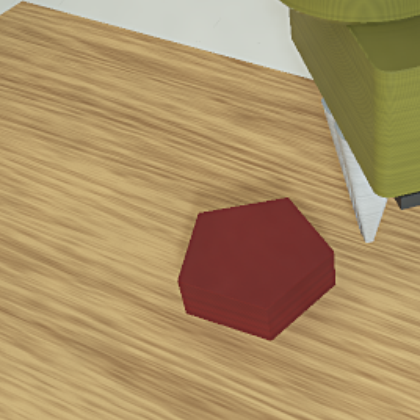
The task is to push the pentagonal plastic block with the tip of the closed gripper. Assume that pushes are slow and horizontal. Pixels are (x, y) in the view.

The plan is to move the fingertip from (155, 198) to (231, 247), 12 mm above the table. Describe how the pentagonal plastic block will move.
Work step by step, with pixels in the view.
In the view, it goes mostly right.
The center of mass is at (255, 264).
The push's line passes through the center of mass.
Pushing right, through the center of mass, slides it with almost no turn.
Answer: It slides along with almost no turn.
